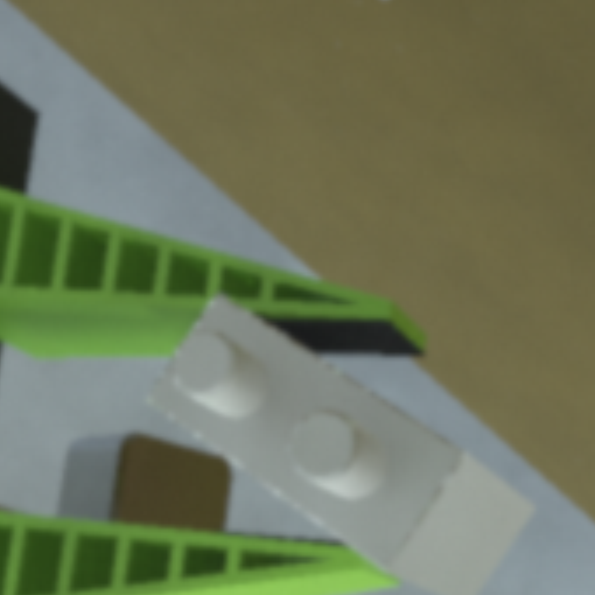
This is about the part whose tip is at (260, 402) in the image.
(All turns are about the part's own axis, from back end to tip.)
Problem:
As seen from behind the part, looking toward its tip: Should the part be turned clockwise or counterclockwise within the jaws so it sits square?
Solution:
Clockwise
